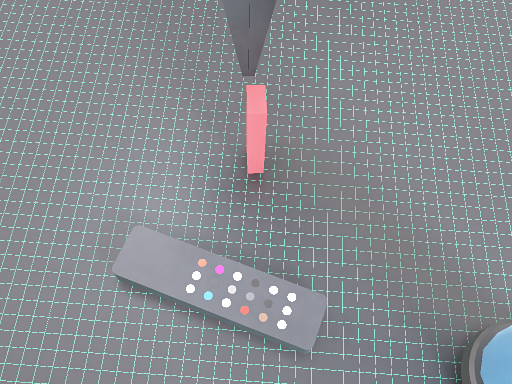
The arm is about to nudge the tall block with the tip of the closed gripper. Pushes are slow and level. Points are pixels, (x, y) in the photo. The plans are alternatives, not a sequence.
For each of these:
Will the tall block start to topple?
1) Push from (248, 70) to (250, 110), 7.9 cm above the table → Yes.
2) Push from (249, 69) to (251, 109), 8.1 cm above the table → Yes.
